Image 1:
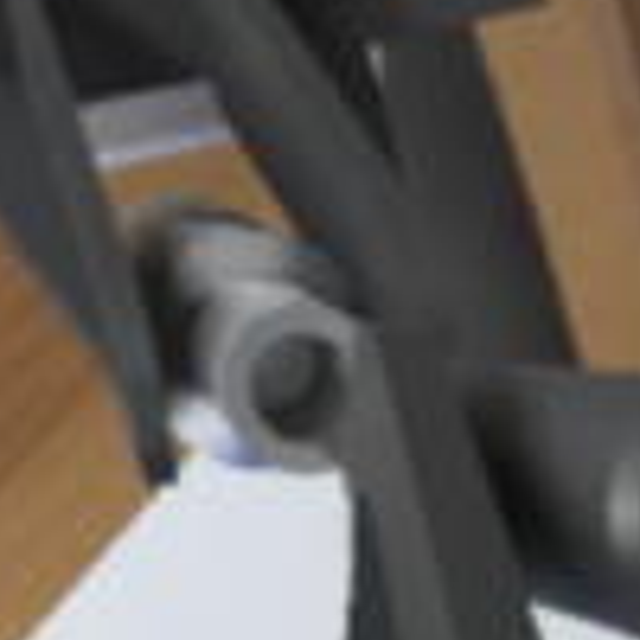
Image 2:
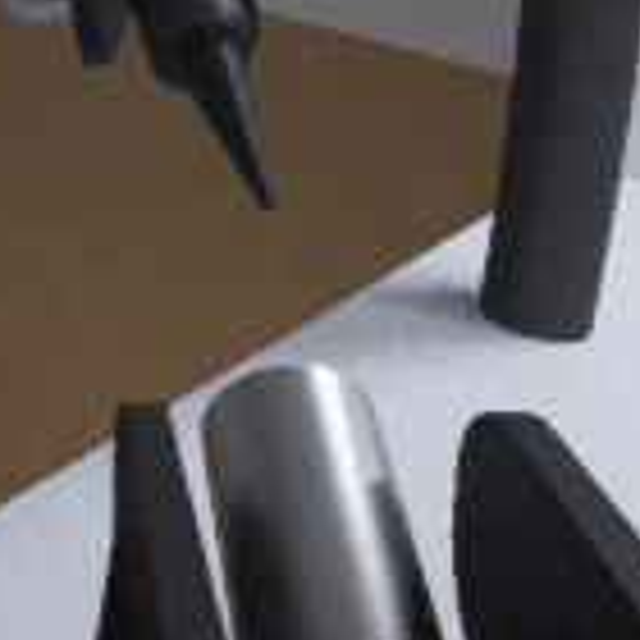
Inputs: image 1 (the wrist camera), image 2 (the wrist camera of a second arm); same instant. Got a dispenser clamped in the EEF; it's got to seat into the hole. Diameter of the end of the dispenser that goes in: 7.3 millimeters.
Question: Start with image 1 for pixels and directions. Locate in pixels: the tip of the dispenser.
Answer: (325, 442)
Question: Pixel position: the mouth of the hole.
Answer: (304, 389)
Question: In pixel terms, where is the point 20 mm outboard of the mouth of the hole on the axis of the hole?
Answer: (344, 424)
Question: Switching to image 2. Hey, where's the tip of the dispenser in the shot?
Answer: (267, 205)
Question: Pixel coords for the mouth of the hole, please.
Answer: (288, 429)
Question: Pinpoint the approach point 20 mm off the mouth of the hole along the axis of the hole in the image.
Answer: (251, 265)
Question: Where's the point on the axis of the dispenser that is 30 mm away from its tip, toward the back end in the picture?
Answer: (192, 24)
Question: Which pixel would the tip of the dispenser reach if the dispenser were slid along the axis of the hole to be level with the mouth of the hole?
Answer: (323, 426)
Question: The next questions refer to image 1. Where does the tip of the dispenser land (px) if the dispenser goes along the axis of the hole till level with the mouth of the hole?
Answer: (271, 390)
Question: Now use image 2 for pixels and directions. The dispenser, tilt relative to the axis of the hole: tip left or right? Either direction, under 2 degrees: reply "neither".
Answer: right
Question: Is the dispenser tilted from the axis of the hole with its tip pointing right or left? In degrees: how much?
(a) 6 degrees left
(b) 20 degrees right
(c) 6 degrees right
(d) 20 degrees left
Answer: c
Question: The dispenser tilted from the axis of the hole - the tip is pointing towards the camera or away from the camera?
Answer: away
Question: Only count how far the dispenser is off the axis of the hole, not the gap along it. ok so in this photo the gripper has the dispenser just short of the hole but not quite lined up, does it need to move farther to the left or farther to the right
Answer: farther to the left
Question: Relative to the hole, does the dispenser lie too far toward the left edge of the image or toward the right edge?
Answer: It lies too far toward the right edge.
